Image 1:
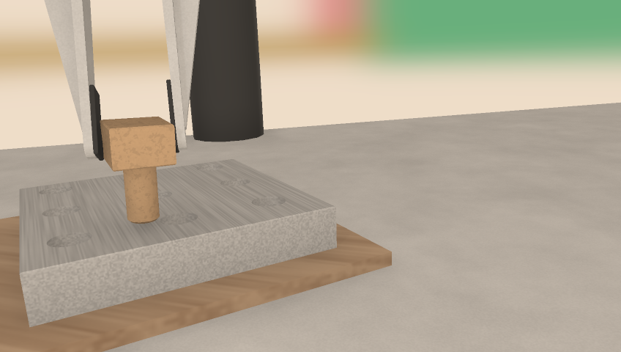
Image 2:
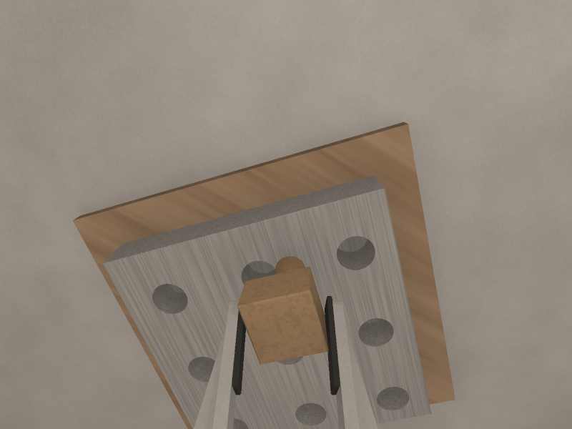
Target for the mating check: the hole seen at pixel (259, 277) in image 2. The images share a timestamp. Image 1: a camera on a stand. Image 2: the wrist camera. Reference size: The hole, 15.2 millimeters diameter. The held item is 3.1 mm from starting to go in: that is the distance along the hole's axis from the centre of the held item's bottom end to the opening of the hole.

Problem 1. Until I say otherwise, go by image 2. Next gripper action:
Tilt the held item's tail end 2° right, pivoting on its tip. Move the held item 12.1 mm left and 7.3 mm away from the camera. Then push it straight in.
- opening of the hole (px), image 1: (178, 218)
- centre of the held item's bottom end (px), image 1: (143, 219)
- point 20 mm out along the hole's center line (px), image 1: (174, 170)
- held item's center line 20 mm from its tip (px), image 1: (139, 169)
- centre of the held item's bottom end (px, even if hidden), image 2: (290, 268)
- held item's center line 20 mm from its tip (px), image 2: (287, 296)
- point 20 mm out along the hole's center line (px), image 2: (254, 306)
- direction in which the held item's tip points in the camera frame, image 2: [0.07, -0.34, 0.94]
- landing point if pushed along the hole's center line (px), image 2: (290, 264)
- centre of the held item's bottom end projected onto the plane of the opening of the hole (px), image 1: (144, 226)
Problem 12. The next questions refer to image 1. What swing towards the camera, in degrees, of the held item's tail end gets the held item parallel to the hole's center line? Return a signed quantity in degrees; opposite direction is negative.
-2
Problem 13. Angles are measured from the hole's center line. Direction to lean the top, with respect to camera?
Away from the camera.
